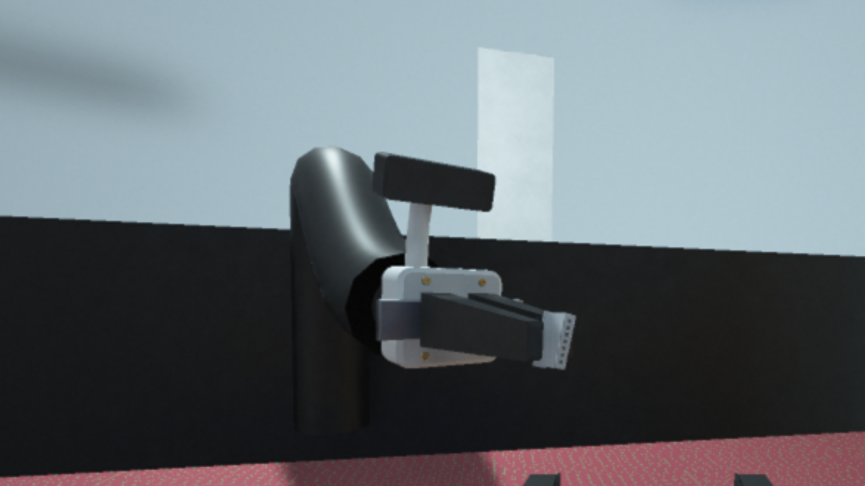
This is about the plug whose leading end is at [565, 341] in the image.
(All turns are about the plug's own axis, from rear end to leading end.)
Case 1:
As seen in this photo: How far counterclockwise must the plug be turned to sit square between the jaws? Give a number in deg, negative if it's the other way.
14

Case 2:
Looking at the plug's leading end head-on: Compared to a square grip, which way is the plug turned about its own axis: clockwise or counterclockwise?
clockwise

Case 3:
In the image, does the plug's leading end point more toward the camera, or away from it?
toward

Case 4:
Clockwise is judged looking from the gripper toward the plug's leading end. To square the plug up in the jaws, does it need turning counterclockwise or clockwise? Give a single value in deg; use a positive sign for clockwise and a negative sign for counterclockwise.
14
